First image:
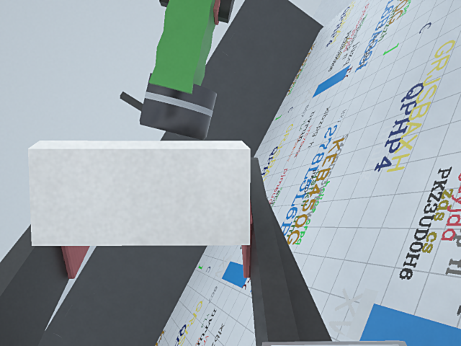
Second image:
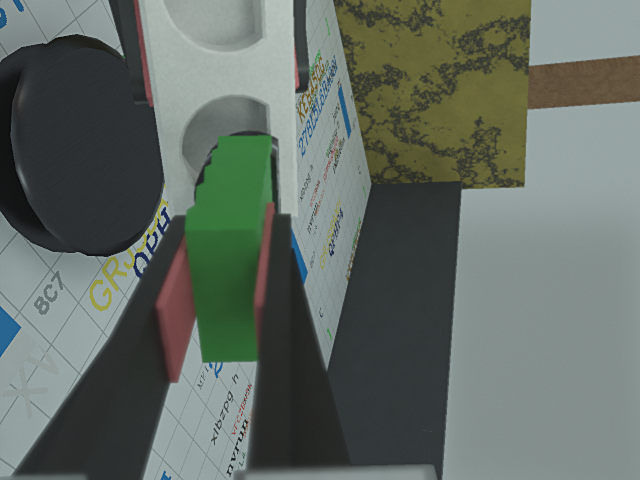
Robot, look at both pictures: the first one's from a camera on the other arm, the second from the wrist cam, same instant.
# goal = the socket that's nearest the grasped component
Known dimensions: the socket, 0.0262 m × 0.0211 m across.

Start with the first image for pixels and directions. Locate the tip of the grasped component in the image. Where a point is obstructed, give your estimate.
(167, 131)
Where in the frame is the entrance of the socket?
(175, 141)
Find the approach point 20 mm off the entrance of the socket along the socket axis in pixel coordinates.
(174, 70)
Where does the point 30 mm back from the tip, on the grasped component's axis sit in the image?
(190, 33)
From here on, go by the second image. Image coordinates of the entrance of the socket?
(236, 151)
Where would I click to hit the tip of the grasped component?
(252, 176)
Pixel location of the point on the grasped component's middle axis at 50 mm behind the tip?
(230, 286)
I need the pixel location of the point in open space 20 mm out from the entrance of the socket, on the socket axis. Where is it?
(250, 180)
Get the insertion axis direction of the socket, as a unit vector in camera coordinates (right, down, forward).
[-0.27, -0.45, 0.85]
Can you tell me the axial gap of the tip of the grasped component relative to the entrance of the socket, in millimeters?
3 mm
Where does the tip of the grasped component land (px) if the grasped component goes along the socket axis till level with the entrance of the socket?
(250, 171)
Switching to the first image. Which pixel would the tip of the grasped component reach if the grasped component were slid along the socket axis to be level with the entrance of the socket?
(167, 141)
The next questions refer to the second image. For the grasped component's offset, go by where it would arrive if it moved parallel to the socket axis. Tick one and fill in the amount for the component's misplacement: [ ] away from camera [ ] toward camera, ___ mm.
Away from camera, 6 mm
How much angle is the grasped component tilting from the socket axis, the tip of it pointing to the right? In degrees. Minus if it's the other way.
13
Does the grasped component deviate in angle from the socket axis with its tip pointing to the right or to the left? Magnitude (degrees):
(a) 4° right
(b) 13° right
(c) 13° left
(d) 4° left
b
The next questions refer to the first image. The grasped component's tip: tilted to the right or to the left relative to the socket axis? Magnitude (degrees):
Left, 14°
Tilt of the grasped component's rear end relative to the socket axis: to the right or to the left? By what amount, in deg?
Right, 14°
